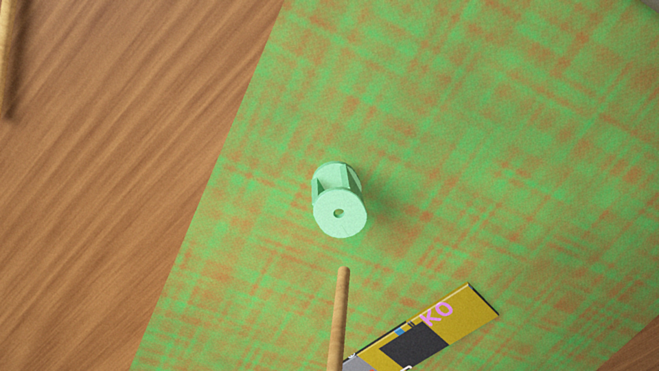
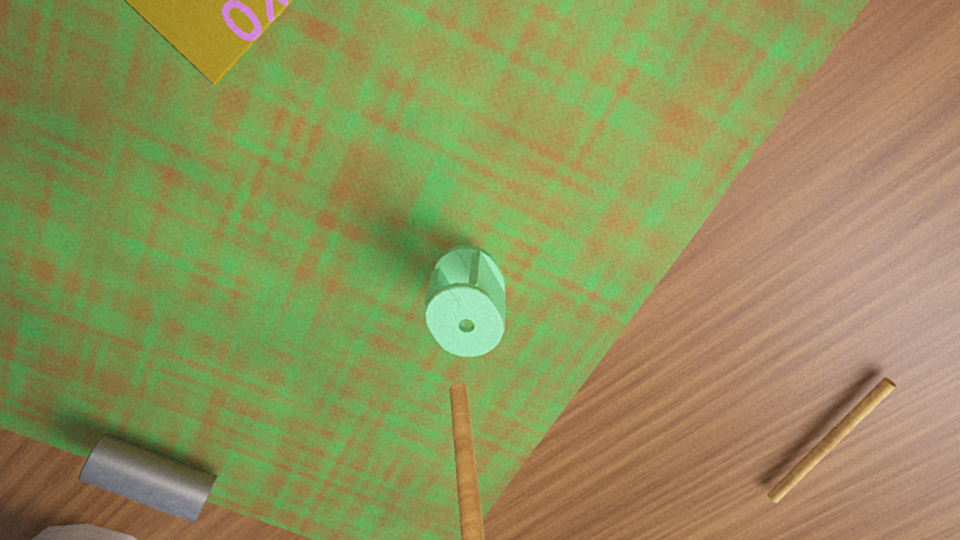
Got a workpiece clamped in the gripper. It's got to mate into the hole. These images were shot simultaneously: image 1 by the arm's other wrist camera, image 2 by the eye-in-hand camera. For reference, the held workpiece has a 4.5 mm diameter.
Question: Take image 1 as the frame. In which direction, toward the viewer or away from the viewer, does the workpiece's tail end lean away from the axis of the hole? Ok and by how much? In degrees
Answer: toward, 1°

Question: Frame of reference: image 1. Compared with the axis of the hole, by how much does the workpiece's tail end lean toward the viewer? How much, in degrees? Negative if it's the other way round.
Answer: +1

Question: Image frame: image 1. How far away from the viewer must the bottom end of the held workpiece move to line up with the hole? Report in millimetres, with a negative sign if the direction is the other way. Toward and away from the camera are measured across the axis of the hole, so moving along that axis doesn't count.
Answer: -3.4

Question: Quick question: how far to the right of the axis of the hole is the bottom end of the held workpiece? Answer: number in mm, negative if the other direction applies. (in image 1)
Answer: -0.5

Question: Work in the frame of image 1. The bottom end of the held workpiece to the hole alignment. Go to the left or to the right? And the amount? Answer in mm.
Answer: right, 0.5 mm

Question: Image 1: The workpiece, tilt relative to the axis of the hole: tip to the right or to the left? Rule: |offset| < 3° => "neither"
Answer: right

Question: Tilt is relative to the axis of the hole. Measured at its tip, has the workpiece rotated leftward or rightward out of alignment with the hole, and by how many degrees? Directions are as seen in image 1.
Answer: Rightward, 8°
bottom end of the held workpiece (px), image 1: [344, 270]
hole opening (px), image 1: [338, 213]
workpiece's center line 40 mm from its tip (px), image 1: [335, 358]
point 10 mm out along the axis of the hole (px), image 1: [340, 226]
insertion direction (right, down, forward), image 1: [-0.05, -0.50, 0.87]
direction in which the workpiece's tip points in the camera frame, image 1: [0.09, -0.49, 0.87]
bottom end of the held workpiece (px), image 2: [458, 389]
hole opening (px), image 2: [466, 325]
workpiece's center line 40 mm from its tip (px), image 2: [471, 517]
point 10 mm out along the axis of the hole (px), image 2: [464, 345]
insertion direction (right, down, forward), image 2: [0.05, -0.49, 0.87]
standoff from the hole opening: 33.5 mm
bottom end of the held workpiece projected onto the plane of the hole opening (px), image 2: [466, 316]
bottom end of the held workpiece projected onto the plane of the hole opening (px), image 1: [338, 220]

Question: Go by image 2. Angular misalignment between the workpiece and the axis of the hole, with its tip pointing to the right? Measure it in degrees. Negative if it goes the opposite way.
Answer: -8

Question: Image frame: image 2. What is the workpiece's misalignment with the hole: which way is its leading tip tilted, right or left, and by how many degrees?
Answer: Left, 8 degrees
